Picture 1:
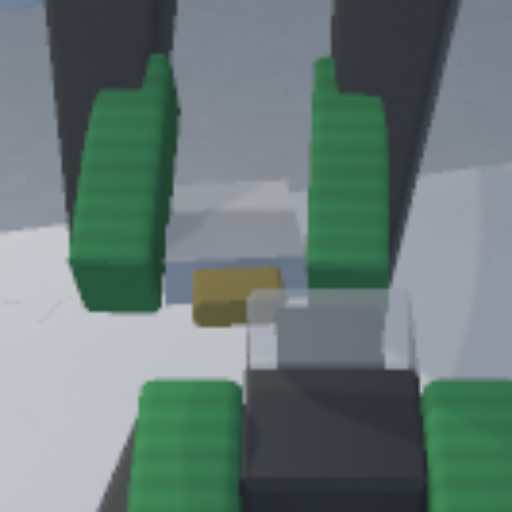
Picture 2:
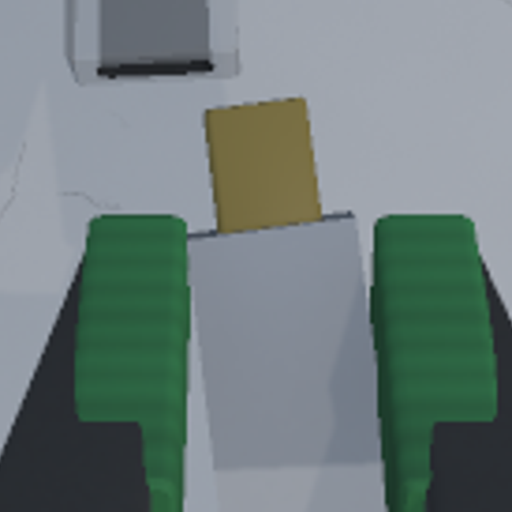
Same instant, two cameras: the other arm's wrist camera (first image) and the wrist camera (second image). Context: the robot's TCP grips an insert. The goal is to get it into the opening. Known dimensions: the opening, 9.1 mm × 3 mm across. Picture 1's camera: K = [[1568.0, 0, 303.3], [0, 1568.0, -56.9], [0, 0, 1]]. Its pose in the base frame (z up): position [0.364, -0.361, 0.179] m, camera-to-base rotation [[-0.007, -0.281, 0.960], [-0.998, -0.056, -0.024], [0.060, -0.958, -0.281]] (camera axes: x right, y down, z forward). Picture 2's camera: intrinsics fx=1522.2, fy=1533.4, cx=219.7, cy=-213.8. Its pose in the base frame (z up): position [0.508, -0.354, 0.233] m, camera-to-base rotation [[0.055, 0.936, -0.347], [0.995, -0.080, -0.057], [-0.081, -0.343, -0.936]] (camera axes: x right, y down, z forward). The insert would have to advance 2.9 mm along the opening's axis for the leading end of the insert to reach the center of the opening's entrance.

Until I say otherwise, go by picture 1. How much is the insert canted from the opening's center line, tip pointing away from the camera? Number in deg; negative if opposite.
-18

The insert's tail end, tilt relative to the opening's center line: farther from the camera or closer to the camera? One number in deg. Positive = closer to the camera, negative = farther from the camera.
-18

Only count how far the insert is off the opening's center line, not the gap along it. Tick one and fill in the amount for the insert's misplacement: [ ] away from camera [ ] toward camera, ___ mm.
Away from camera, 1.3 mm

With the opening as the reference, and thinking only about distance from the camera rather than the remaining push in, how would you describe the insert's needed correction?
Closer to the camera

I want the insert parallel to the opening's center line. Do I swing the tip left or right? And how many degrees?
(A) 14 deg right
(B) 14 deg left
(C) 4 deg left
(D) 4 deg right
C

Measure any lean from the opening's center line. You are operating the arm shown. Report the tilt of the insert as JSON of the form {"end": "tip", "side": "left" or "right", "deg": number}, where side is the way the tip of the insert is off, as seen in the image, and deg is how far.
{"end": "tip", "side": "right", "deg": 4}
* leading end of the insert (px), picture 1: x=240, y=313
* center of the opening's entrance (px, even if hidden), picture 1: x=329, y=322
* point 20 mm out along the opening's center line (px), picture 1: x=326, y=198
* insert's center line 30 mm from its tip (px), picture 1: x=229, y=222
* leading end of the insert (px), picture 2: x=254, y=103
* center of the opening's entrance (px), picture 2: x=155, y=69
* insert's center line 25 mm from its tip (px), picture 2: x=296, y=426
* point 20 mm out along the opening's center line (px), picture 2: x=162, y=328
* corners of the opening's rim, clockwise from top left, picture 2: x=98, y=67, x=210, y=61, x=211, y=72, x=101, y=77
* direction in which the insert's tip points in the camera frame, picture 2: [-0.13, -0.98, 0.16]
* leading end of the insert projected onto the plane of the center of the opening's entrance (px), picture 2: x=252, y=68
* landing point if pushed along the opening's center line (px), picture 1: x=239, y=333
